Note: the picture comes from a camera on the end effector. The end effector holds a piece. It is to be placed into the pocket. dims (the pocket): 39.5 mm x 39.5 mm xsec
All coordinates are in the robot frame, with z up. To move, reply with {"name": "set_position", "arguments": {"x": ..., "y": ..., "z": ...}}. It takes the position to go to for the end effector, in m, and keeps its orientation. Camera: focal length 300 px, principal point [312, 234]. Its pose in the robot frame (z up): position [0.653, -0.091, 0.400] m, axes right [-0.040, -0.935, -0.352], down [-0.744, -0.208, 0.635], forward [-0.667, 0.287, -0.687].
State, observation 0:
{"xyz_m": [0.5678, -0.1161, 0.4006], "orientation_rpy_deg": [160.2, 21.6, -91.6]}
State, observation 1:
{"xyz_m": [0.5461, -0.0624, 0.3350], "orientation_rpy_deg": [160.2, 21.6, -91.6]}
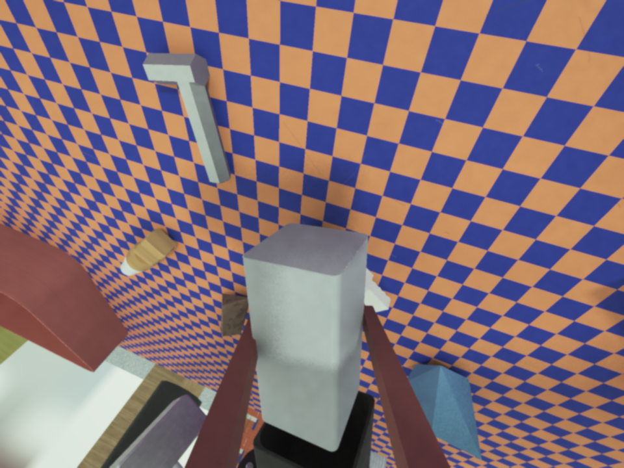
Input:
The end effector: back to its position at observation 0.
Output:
{"name": "set_position", "arguments": {"x": 0.5678, "y": -0.1161, "z": 0.4006}}
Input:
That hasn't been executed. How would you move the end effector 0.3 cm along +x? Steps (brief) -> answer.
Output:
Now at [0.5461, -0.0624, 0.3350]
Move by [0.0030, 0.0000, 0.0000]
x: 0.5461 + 0.0030 = 0.5491
y: -0.0624 + 0.0000 = -0.0624
z: 0.3350 + 0.0000 = 0.3350
So: {"name": "set_position", "arguments": {"x": 0.5491, "y": -0.0624, "z": 0.3350}}
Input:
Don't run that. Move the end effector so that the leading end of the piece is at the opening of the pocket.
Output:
{"name": "set_position", "arguments": {"x": 0.5375, "y": -0.0655, "z": 0.3384}}
